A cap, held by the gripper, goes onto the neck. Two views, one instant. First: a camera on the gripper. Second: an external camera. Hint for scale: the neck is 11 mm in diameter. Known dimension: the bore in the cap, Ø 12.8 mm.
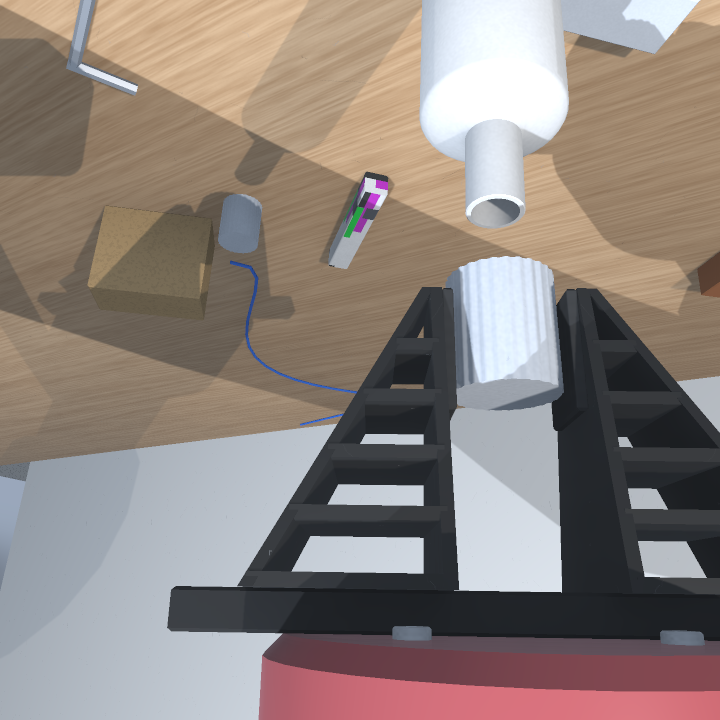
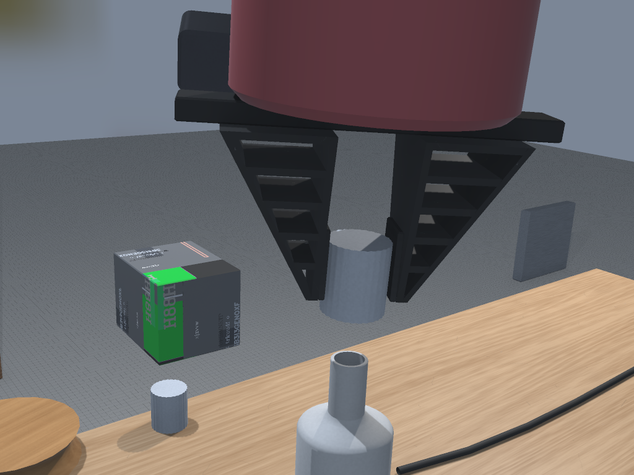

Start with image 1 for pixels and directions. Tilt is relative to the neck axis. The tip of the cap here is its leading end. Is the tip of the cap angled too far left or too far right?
Too far left
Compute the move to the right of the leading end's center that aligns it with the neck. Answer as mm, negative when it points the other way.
-0.2
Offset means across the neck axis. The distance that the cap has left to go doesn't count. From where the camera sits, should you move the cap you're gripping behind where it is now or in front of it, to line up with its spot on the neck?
Behind
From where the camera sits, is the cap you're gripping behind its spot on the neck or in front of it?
In front
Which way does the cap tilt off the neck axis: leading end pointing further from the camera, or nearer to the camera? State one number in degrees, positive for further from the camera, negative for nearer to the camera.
-2
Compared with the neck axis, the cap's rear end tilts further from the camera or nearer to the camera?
further
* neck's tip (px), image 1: (495,212)
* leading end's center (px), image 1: (498,281)
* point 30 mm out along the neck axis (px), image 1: (499,361)
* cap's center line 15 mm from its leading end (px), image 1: (503,361)
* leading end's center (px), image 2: (351,309)
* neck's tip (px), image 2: (349,358)
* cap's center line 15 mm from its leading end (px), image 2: (357,260)
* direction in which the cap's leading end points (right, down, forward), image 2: [-0.08, 0.94, 0.32]
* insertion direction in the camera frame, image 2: [-0.04, 0.96, 0.29]
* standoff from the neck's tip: 15.1 mm
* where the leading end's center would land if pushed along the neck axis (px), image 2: (348,357)
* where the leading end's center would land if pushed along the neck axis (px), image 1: (496,209)
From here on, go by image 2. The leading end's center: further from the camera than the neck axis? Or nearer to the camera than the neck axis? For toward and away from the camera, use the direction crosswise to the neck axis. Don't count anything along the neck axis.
further
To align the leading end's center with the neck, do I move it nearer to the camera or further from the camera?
nearer
